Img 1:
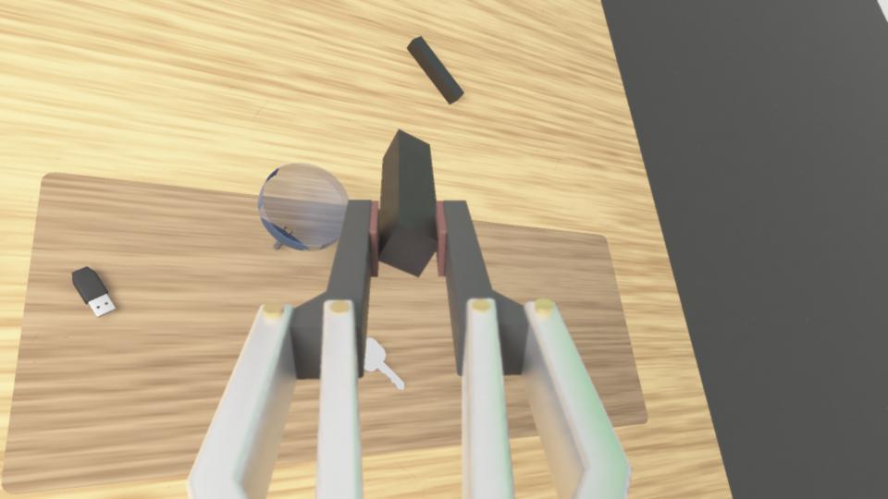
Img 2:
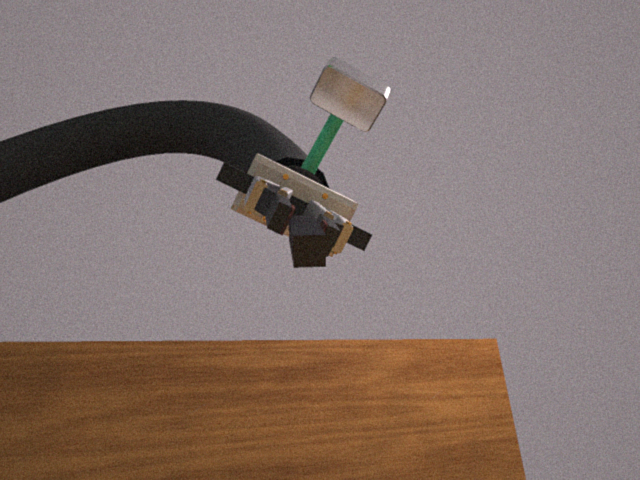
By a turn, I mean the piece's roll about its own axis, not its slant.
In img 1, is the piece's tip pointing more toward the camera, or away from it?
Away
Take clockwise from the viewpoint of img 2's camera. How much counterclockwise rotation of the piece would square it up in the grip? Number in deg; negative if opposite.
-27
